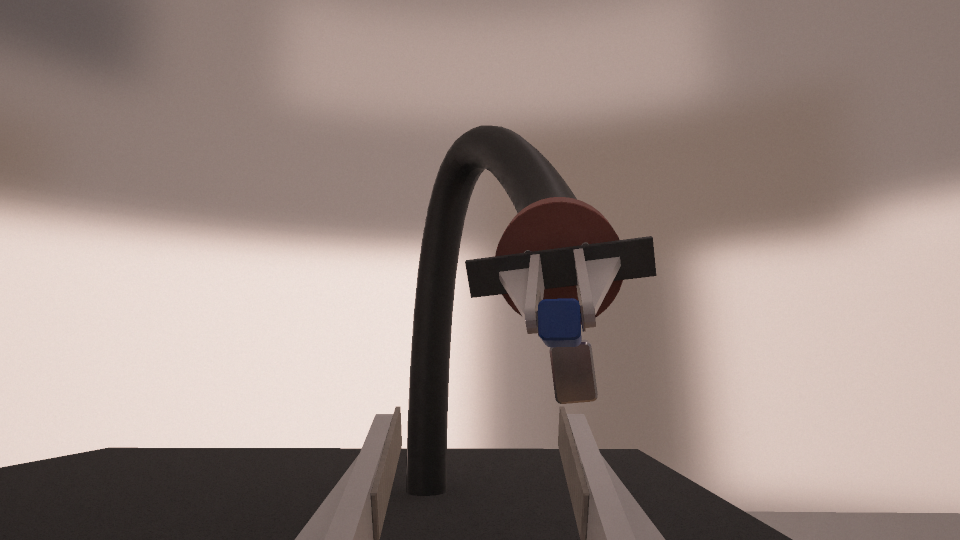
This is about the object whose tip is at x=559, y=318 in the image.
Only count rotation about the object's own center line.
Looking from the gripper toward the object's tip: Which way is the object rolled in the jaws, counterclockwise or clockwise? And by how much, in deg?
Counterclockwise, 5 deg
